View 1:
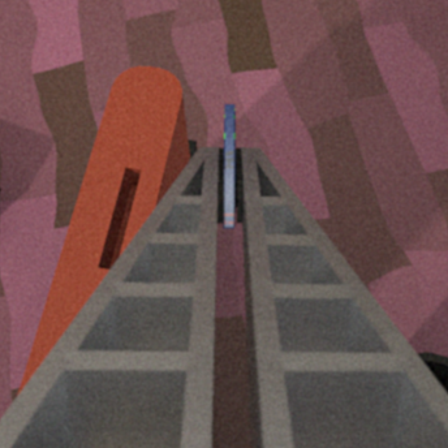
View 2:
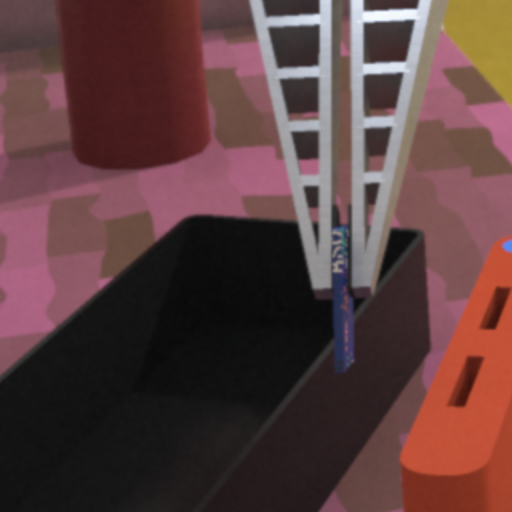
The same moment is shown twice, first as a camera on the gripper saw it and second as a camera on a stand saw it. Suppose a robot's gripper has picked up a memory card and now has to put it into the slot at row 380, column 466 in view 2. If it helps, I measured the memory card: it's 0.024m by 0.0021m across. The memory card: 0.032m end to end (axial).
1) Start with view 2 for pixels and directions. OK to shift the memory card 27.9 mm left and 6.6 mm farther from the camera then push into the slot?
No. That move goes the wrong way. Swing the memory card's back end 3° left and 20° closer to the camera, pivoting on its leading end. Roll it 10° clockwise, as seen from its back end. Move the memory card 27.9 mm right and 6.6 mm farther from the camera. Then push it straight in.

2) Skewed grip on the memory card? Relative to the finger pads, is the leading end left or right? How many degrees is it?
left, 2°
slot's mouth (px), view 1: (120, 216)
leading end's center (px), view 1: (231, 171)
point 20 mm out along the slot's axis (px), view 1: (107, 188)
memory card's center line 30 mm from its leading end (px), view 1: (229, 165)
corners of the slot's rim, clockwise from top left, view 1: (125, 167), (141, 169), (115, 270), (97, 267)
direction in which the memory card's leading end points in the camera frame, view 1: [0.00, 0.14, 0.99]
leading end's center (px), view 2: (344, 367)
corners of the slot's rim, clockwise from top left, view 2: (467, 355), (484, 356), (464, 407), (446, 406)
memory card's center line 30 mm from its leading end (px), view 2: (342, 236)
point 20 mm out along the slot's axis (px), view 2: (462, 302)
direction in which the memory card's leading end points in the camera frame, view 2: [0.02, 1.00, 0.02]
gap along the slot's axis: 8.8 mm
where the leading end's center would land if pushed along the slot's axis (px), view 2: (347, 401)
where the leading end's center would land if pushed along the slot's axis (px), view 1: (230, 184)
